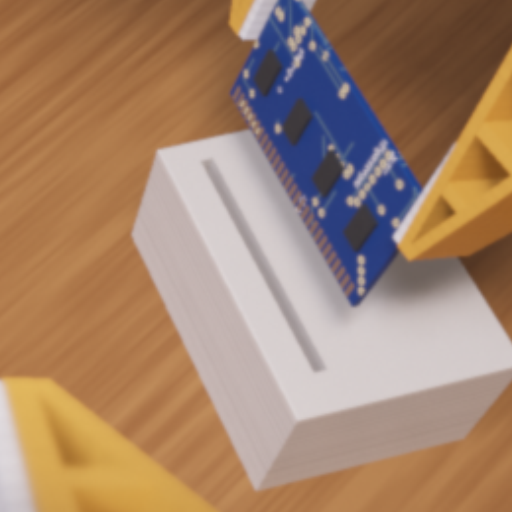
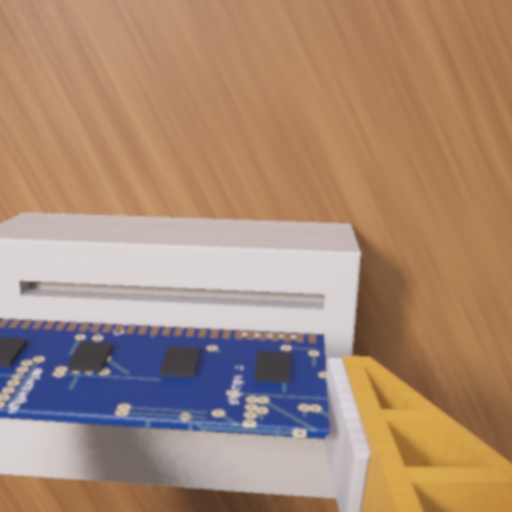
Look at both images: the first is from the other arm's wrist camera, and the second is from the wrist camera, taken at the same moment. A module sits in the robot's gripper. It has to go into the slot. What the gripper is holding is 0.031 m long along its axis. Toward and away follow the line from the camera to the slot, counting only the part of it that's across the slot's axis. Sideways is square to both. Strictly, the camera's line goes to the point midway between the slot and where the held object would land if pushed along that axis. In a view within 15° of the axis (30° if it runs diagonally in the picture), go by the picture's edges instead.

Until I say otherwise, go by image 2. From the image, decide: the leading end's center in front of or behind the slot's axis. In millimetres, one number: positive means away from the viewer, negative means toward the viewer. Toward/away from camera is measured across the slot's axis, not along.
0.0
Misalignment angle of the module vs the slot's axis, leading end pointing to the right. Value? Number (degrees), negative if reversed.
-4
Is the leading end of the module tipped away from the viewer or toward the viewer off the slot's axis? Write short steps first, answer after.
If it were straight, the module would be seen about 20° from end-on
It's seen about 26° from end-on
Its rear end leans 26 - 20 = 6° away from the viewer, so its leading end points toward the viewer
Final answer: Toward
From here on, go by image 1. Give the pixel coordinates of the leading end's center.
(290, 195)
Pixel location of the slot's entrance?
(260, 260)
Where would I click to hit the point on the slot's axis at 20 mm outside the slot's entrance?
(286, 204)
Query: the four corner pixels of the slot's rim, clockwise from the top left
(200, 160), (212, 157), (327, 369), (313, 373)
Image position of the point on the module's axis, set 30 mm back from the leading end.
(353, 91)
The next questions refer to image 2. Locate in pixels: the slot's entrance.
(168, 294)
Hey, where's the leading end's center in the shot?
(148, 328)
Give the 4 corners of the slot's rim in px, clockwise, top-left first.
(18, 280), (325, 293), (324, 310), (19, 295)
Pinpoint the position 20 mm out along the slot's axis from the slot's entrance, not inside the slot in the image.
(151, 323)
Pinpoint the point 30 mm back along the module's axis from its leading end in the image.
(110, 418)
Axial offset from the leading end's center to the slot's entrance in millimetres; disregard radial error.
23.1 mm
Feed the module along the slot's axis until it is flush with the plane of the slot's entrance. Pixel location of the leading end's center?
(168, 295)
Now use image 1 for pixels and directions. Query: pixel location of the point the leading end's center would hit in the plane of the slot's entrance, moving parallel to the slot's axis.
(261, 260)
